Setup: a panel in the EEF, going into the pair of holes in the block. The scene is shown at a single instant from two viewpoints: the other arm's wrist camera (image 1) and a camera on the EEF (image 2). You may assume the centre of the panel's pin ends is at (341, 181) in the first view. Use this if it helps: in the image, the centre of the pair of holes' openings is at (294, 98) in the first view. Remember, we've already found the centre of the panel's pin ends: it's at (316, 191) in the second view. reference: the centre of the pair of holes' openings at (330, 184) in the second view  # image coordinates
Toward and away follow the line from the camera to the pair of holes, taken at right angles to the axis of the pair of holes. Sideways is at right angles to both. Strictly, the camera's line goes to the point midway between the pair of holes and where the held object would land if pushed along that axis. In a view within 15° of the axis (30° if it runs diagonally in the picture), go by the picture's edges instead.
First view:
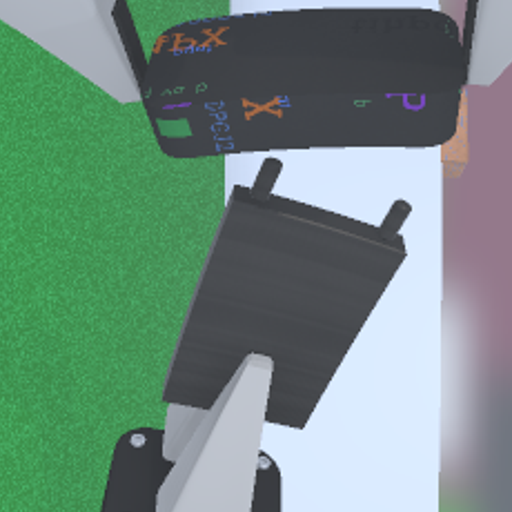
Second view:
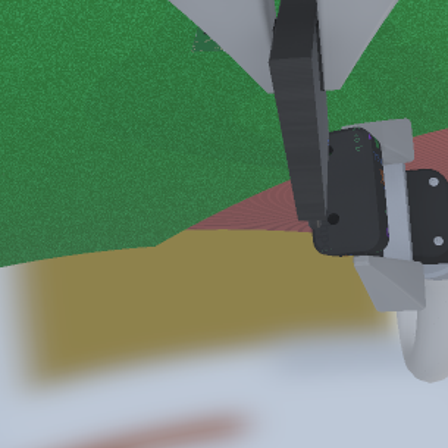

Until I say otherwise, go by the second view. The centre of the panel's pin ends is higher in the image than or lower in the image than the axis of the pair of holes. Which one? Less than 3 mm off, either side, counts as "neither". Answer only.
Lower
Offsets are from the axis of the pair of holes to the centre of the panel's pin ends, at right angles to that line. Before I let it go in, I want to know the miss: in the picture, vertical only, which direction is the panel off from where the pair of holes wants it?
Down
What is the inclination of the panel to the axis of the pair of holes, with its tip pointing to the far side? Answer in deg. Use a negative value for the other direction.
4
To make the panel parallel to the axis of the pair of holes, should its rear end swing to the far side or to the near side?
Far side
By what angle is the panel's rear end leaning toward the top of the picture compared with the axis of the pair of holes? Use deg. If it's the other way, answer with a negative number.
33
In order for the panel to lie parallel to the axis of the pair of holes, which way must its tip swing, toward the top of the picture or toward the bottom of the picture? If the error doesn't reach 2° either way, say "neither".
Up
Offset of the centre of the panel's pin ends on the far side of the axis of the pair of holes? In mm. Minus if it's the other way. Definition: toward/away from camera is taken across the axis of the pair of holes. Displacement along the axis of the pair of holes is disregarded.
-7.3
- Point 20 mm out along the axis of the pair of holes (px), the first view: (303, 163)
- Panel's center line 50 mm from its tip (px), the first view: (263, 338)
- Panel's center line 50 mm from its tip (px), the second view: (304, 89)
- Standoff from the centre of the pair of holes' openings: 22.9 mm
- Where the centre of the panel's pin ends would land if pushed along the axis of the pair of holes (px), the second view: (340, 201)
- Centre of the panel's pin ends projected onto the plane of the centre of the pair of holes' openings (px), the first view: (336, 107)
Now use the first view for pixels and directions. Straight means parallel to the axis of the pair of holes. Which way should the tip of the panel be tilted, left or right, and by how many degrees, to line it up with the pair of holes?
Left, 27 degrees
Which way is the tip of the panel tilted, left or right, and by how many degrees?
Right, 27 degrees
